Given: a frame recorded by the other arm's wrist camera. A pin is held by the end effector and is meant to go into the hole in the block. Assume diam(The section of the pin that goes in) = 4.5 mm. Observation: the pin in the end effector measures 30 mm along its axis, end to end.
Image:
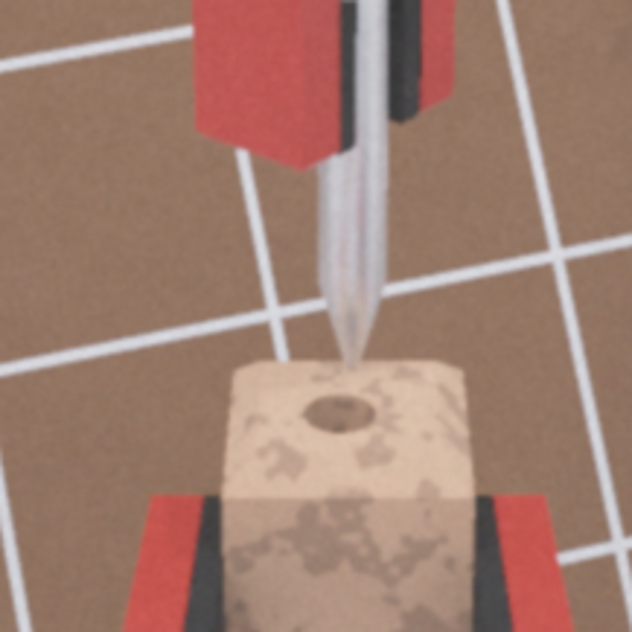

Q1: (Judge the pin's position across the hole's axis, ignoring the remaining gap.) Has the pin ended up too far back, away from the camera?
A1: Yes

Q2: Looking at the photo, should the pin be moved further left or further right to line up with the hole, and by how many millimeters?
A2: Further left, 0.8 mm
